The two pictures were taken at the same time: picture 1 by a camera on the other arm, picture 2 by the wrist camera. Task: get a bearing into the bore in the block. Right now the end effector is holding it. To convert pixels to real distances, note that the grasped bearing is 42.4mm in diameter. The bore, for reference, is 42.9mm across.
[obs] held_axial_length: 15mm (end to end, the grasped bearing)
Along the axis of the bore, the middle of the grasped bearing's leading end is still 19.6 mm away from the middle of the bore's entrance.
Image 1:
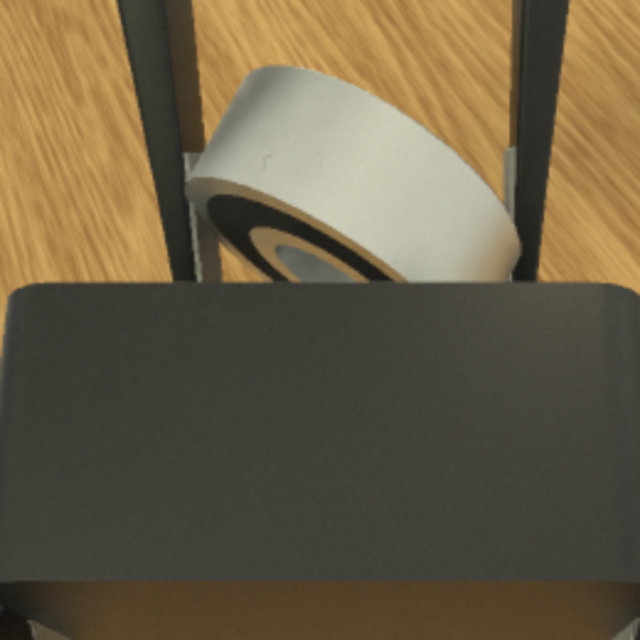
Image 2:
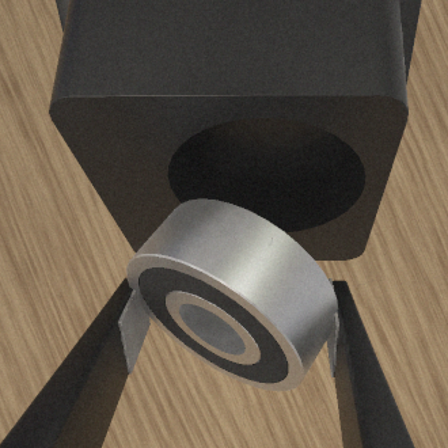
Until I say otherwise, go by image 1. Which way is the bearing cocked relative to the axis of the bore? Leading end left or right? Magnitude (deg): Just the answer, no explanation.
left, 27 deg

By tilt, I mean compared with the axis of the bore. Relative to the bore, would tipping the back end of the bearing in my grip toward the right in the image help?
No

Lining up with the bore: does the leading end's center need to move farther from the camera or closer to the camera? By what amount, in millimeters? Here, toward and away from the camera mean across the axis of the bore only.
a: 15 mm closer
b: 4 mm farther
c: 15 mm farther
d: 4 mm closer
d

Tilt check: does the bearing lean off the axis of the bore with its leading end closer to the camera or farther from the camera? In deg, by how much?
farther, 16 deg

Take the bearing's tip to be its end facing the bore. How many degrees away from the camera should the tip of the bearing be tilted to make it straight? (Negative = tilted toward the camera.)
-16°
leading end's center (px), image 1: (327, 281)
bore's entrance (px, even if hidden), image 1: (293, 400)
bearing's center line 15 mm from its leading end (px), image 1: (381, 184)
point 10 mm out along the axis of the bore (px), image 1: (296, 327)
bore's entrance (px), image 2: (266, 186)
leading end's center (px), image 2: (250, 276)
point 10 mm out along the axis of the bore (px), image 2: (265, 226)
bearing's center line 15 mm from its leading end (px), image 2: (212, 328)
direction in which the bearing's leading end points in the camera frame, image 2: [0.50, -0.76, 0.43]
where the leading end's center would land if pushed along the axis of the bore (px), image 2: (253, 198)
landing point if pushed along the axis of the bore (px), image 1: (324, 416)
